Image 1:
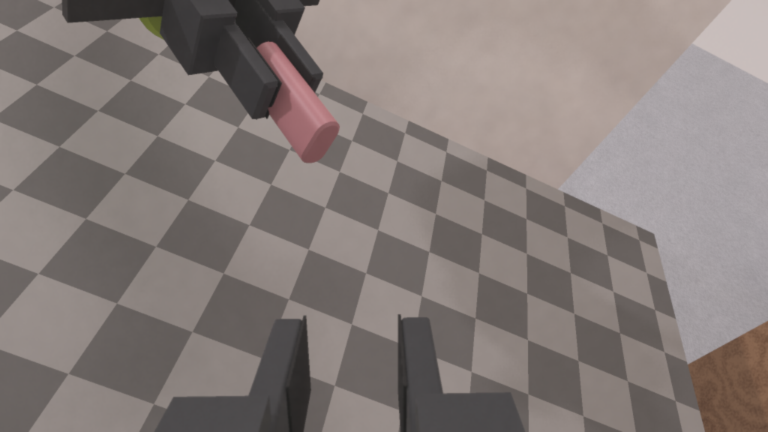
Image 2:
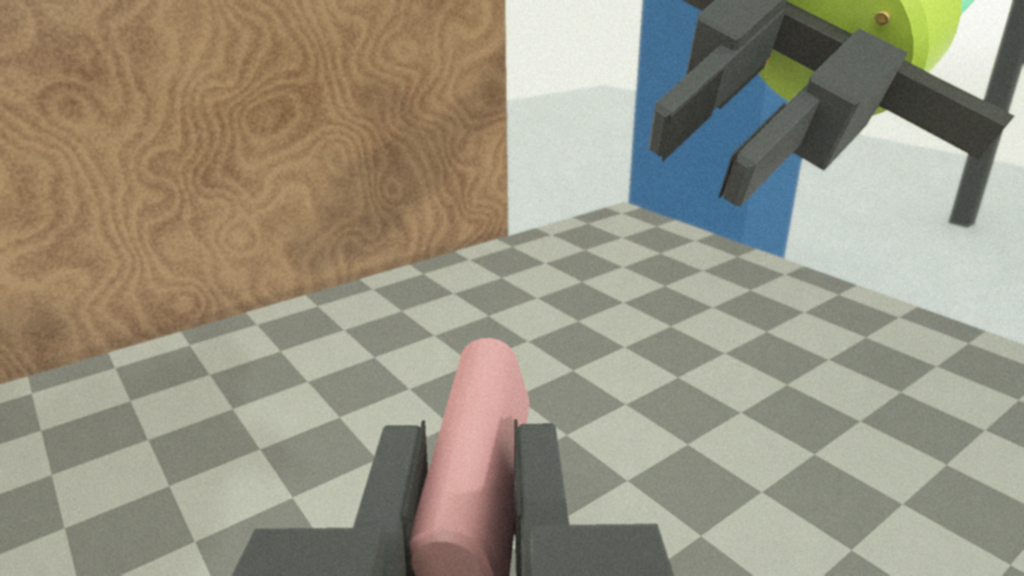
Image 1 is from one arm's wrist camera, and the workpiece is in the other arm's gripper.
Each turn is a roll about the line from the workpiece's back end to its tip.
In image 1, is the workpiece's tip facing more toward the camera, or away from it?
Toward
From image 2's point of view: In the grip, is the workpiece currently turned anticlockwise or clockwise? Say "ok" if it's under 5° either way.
Anticlockwise
